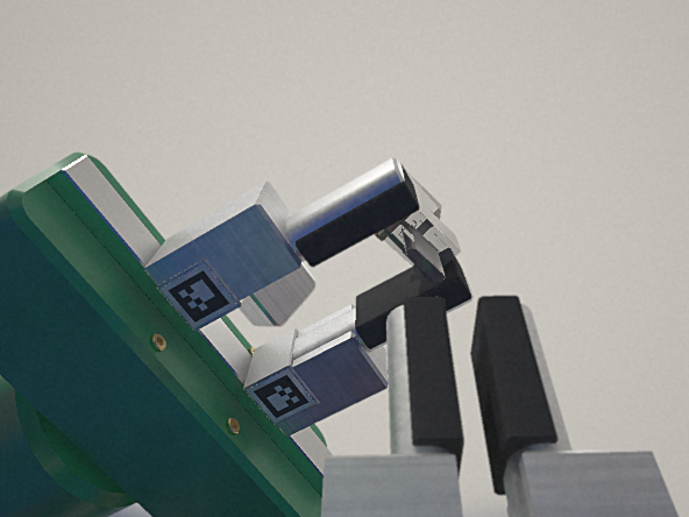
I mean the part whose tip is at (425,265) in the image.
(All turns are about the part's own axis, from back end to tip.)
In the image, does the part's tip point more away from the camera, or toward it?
Toward
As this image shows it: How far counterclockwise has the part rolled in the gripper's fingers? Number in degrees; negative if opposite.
15
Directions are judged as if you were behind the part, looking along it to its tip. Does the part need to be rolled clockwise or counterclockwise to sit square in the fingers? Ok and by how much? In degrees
Counterclockwise, 15°
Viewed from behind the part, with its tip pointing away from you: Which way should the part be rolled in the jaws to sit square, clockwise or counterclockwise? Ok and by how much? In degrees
Counterclockwise, 15°
